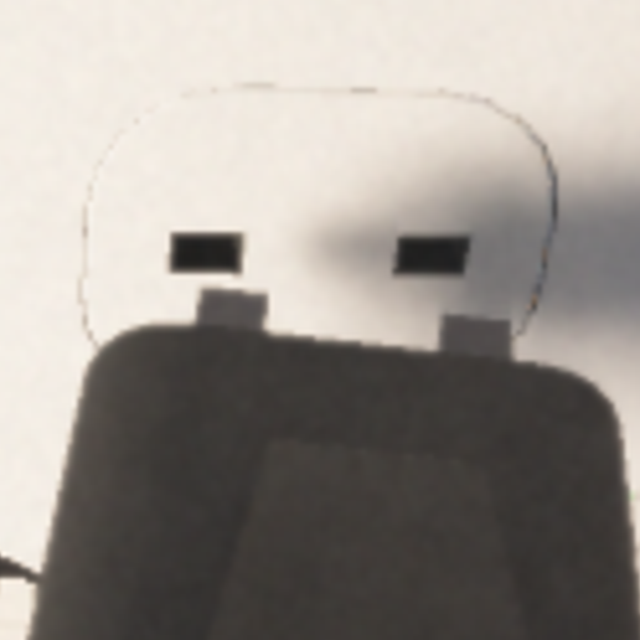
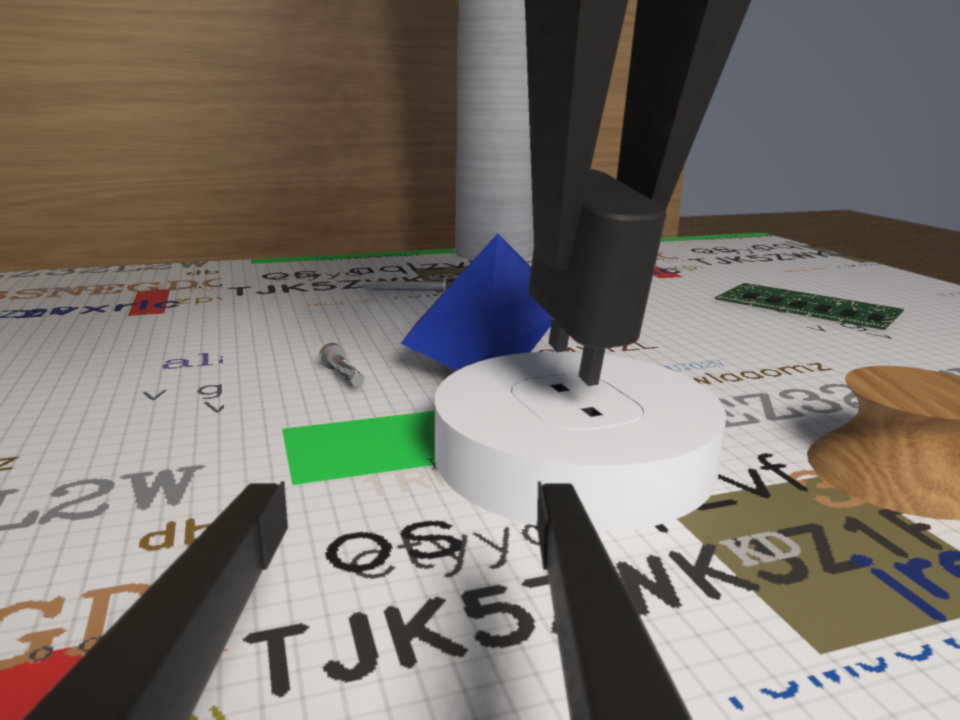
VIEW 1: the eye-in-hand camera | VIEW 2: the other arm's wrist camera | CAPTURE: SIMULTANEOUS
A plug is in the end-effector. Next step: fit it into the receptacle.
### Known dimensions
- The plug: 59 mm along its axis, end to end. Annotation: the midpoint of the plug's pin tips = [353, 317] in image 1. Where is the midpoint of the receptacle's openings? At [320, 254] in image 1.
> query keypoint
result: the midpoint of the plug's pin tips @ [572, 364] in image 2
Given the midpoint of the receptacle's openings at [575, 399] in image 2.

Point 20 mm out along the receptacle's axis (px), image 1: [354, 381]
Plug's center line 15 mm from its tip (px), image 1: [348, 419]
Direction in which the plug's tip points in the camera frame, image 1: [0.03, -0.60, 0.80]
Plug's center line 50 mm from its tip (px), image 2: [597, 219]
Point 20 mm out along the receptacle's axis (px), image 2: [578, 342]
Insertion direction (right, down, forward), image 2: [-0.01, 0.94, 0.35]
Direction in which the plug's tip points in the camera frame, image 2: [-0.08, 0.86, 0.51]
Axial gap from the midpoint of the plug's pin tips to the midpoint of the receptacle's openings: 12.3 mm
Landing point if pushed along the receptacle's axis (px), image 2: [570, 398]
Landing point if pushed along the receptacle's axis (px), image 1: [332, 242]

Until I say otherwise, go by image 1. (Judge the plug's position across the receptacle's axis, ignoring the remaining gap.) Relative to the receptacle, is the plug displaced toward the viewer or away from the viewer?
Toward the viewer

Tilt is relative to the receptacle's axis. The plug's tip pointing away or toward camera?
away

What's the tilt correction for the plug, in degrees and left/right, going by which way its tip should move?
10° left

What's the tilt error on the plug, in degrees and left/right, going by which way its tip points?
10° right

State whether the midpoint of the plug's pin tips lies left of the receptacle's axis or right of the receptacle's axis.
Right

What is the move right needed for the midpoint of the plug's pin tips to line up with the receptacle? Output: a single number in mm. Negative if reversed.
-1.4

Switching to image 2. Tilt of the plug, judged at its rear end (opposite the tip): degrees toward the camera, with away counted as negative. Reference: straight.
10°

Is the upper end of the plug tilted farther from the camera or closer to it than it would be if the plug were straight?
closer

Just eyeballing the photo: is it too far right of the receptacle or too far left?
It's too far left.

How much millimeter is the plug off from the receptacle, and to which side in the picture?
1.7 mm to the left
